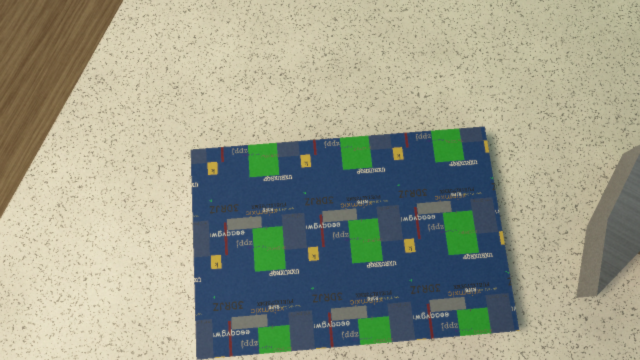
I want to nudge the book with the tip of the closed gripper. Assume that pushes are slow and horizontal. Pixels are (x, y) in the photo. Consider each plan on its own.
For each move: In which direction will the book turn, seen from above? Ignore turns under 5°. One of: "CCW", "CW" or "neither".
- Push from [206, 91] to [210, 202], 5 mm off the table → CCW
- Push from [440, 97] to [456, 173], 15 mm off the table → CW
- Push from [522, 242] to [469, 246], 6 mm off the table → neither
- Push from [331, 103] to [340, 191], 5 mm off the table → neither
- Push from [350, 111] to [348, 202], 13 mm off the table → neither
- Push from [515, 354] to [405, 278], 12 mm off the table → CCW
